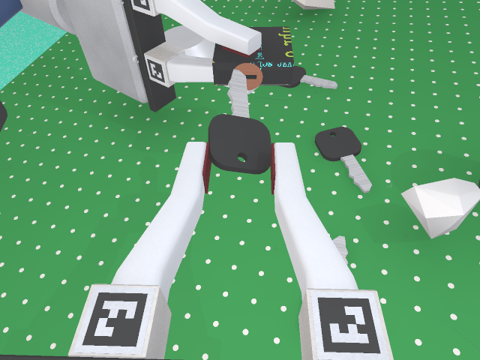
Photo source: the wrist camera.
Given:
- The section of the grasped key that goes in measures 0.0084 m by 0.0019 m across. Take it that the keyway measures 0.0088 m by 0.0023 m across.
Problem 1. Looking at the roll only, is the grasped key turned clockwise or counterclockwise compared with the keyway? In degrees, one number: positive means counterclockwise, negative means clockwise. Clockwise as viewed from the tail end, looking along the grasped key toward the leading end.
-19

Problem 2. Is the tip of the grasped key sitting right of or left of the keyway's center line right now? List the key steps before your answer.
Leading end at (235,71), keyway at (247,77)
Gap along the axis ≈ 5.7 mm
Pushed straight in, it lands at (236,64)
Its miss has a component of 11.5 px left
Scale that way ≈ 2.19 px/mm
Offset = 11.5 / 2.19 = 5.3 mm
So: left

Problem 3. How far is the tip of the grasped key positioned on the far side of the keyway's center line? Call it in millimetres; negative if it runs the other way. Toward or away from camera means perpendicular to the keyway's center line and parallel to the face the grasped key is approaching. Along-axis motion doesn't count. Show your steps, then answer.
Leading end at (235,71), keyway at (247,77)
Gap along the axis ≈ 5.7 mm
Pushed straight in, it lands at (236,64)
Its miss has a component of 11.8 px towards the camera
Scale that way ≈ 1.96 px/mm
Offset = 11.8 / 1.96 = 6.0 mm
So: -6.0

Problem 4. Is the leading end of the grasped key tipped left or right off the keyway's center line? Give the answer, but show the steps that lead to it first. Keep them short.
Leading end at (235,71)
50 mm back along its center line: (241,166)
If it were straight, that would be at (229,149)
The difference has a component of 12.9 px right
At about 2.83 px/mm, that's 12.9 / 2.83 = 4.6 mm
Its tail end leans asin(4.6 / 50) = 5° that way, so its leading end points left
So: left

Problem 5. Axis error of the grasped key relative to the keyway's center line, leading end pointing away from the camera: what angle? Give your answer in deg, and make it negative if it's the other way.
-11

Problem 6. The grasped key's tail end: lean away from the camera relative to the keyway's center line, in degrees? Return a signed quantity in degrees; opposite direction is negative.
11

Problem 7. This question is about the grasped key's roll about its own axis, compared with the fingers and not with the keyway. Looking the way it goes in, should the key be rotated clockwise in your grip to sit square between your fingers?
No

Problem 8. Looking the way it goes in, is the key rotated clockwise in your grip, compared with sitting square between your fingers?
Yes
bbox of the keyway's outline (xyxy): [237, 74, 256, 79]
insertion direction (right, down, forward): [0.03, -0.74, 0.67]
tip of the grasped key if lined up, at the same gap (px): (246,83)
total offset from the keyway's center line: 8.0 mm
